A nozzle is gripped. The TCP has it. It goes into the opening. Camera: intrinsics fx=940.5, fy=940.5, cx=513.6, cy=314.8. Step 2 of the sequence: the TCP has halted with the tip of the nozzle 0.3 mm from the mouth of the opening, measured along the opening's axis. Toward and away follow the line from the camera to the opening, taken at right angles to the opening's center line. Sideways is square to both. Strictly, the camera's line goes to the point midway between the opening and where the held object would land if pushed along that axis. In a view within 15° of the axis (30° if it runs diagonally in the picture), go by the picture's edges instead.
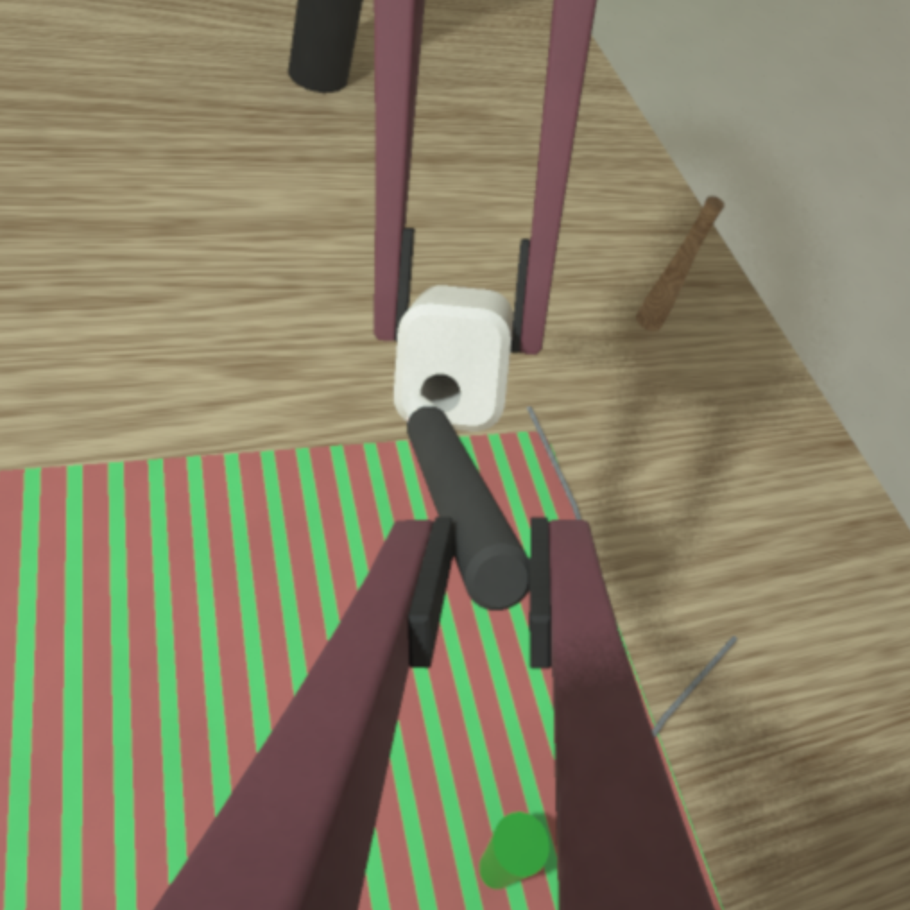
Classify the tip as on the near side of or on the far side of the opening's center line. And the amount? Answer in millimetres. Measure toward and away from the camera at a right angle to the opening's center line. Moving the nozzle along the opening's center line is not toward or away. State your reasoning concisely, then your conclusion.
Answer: Tip at (412, 394), opening at (440, 393)
Gap along the axis ≈ 0.3 mm
Pushed straight in, it lands at (413, 394)
Its miss has a component of 11.7 px to the far side
Scale that way ≈ 4.17 px/mm
Offset = 11.7 / 4.17 = 2.8 mm
Answer: 2.8 mm to the far side
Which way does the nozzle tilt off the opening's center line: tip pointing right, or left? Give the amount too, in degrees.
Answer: 11° left
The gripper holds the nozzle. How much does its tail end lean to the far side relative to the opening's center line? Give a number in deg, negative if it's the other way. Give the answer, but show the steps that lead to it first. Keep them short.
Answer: Tip at (412, 394)
50 mm back along its center line: (441, 454)
If it were straight, that would be at (376, 467)
The difference has a component of 34.5 px to the near side
At about 5.32 px/mm, that's 34.5 / 5.32 = 6.5 mm
Its tail end leans asin(6.5 / 50) = 7° that way, so its tip points to the far side
Answer: -7
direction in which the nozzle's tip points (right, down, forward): [-0.21, -0.13, 0.97]
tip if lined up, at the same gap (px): (440, 393)
